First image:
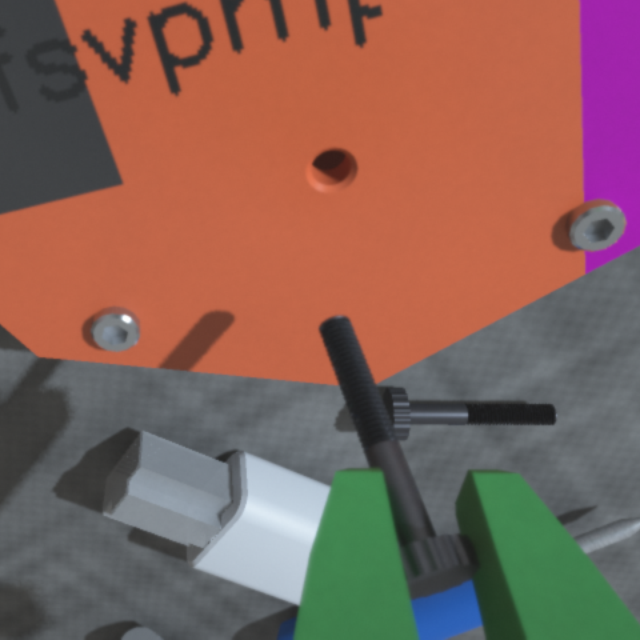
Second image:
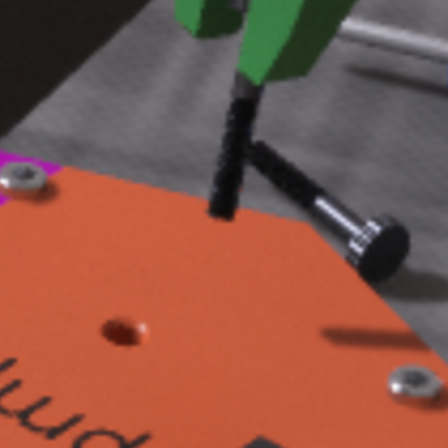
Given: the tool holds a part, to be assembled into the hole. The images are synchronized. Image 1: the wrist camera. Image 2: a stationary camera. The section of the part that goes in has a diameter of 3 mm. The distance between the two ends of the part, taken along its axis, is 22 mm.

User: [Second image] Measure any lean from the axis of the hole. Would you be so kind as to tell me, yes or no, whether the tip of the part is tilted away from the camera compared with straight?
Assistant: No
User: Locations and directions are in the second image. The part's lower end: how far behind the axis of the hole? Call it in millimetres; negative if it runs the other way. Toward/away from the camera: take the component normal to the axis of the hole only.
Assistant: 6
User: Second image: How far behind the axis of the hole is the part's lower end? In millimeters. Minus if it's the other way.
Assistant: 6
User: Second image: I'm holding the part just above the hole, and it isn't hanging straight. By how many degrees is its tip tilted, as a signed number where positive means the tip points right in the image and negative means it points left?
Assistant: -5.0°
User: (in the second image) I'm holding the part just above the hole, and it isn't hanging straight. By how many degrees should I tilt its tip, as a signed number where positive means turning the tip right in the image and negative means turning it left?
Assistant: 5.0°
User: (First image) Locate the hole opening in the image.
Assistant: (331, 170)
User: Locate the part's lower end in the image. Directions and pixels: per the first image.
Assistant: (334, 324)
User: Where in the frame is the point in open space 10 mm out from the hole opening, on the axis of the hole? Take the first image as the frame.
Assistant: (348, 228)
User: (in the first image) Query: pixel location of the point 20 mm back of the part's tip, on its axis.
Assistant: (420, 549)
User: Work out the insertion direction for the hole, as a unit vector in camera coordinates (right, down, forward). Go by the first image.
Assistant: [0.01, -0.55, 0.84]
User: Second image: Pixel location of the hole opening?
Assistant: (125, 332)
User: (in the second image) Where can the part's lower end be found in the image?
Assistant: (220, 217)
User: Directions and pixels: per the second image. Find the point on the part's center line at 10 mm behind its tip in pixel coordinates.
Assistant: (242, 116)
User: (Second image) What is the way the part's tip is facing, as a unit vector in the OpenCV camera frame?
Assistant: [-0.19, 0.96, 0.22]
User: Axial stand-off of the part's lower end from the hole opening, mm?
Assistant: 10 mm
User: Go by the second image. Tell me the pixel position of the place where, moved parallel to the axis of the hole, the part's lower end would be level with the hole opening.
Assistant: (208, 306)
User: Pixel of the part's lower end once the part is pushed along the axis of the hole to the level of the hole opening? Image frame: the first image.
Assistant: (319, 257)
